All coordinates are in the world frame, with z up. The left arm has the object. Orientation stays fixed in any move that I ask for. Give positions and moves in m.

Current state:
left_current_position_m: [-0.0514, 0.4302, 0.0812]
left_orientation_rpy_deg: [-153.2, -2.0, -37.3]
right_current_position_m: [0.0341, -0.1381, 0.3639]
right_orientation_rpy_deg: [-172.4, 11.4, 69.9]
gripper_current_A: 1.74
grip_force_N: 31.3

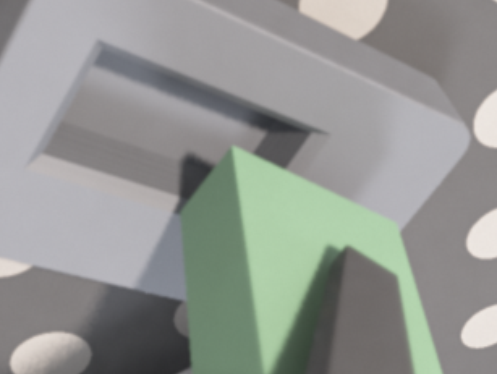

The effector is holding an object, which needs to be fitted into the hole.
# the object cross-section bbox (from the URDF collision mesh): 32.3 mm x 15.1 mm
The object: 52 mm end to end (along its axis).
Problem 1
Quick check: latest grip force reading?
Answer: 31.3 N
